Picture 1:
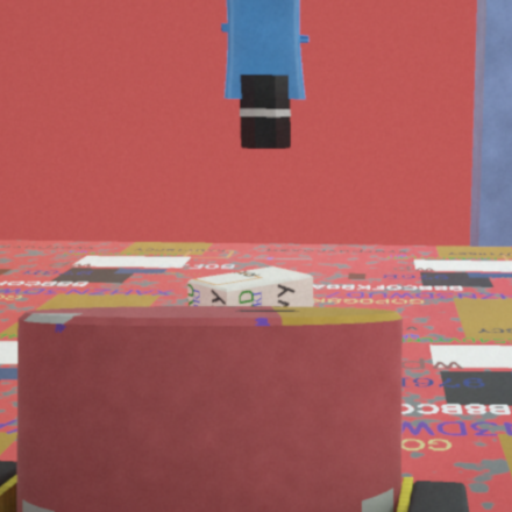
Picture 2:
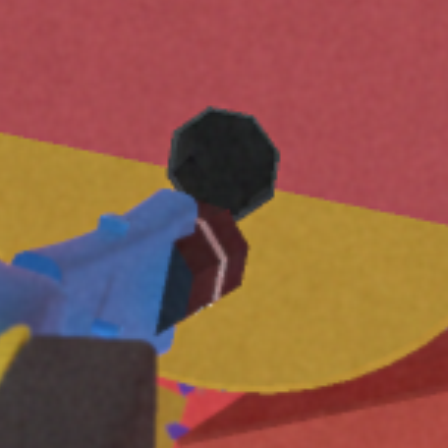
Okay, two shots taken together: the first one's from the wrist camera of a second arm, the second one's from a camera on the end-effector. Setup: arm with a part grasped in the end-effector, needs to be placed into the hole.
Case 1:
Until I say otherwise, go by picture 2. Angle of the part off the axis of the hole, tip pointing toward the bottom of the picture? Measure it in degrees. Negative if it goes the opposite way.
3
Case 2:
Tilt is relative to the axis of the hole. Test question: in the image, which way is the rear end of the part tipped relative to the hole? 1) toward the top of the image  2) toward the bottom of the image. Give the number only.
1
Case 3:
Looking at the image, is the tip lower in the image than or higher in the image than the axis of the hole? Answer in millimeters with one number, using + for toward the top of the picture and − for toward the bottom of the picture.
-0.4
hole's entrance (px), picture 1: [267, 310]
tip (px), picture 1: [266, 147]
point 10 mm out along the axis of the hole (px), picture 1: [267, 232]
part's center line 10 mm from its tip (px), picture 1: [264, 69]
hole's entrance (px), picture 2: [222, 164]
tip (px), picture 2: [202, 250]
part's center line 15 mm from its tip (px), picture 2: [101, 303]
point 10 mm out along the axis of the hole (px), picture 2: [190, 199]
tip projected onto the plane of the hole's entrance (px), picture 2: [269, 171]
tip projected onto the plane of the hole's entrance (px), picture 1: [265, 310]
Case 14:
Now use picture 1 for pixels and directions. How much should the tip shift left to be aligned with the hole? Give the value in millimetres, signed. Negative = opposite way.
-0.3
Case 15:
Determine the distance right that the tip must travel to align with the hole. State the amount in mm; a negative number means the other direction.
0.3
